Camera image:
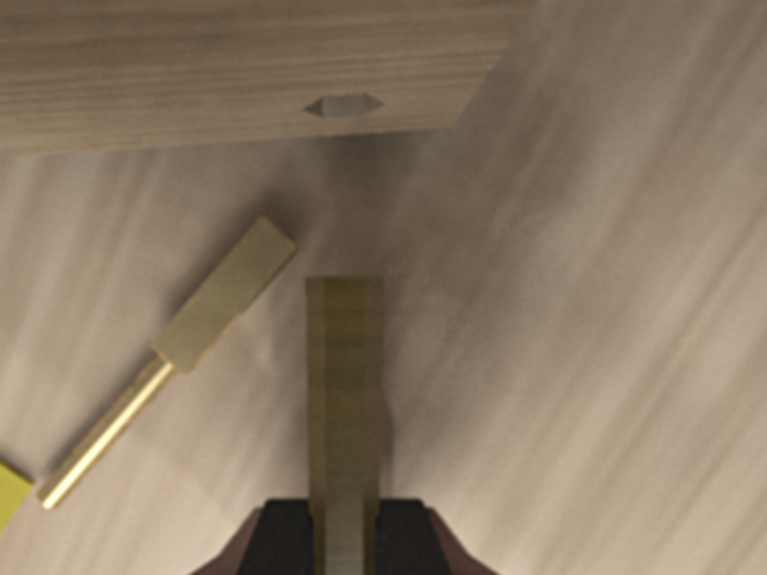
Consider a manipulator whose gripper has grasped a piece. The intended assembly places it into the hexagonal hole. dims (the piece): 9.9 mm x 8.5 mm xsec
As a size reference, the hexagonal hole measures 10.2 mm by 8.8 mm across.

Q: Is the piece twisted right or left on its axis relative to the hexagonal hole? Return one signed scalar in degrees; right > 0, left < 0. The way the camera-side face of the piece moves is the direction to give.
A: -1
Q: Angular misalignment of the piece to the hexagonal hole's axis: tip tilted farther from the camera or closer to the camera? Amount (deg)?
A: 0°
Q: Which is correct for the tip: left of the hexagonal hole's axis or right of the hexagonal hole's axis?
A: Left
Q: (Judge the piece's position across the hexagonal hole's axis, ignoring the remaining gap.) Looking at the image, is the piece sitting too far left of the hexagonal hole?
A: Yes
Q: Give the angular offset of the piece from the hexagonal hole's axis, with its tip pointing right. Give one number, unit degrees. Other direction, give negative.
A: 4
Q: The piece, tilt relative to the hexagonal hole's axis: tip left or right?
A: Right
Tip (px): x=344, y=276
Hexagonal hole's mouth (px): x=343, y=106
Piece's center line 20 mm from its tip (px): x=344, y=431
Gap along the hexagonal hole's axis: 20 mm
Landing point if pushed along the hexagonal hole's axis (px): x=333, y=104
